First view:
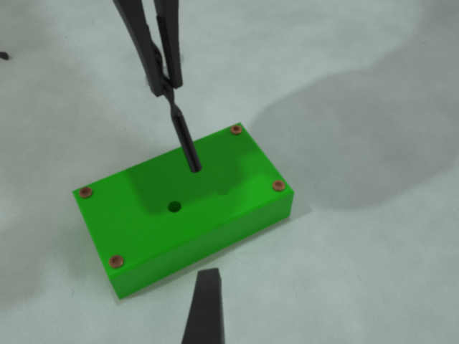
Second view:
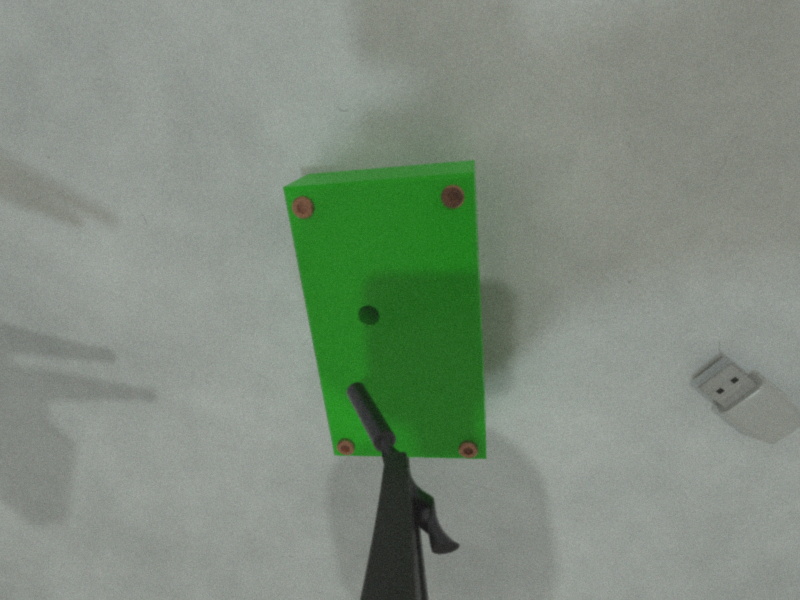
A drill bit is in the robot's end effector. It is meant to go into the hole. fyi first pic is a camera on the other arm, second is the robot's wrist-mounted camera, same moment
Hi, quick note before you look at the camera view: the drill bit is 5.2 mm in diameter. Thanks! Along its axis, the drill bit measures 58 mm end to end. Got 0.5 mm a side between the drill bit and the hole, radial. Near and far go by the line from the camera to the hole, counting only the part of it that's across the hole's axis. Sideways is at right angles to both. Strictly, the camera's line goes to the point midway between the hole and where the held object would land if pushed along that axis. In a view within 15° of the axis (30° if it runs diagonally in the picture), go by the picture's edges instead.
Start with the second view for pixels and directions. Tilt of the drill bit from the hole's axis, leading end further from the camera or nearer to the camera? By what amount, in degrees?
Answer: further, 17.4°

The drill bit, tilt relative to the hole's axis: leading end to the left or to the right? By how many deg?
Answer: left, 23.5°

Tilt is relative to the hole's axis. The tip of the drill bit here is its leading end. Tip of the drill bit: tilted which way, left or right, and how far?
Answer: 23.5° to the left

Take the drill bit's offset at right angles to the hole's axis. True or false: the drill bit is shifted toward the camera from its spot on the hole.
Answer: False

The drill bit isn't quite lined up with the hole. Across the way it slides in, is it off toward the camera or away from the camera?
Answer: away

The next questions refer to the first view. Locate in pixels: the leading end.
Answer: (196, 170)

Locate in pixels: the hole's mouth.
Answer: (174, 206)

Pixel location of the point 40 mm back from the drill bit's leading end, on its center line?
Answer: (164, 83)

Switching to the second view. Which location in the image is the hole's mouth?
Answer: (368, 315)

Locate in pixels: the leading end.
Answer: (355, 390)

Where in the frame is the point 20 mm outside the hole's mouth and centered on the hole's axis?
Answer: (352, 348)

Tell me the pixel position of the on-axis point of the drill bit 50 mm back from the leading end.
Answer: (427, 516)

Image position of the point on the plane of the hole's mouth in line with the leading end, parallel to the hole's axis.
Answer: (371, 352)

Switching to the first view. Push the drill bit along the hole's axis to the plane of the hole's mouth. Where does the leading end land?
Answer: (199, 196)

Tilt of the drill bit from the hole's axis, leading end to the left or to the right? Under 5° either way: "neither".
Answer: right
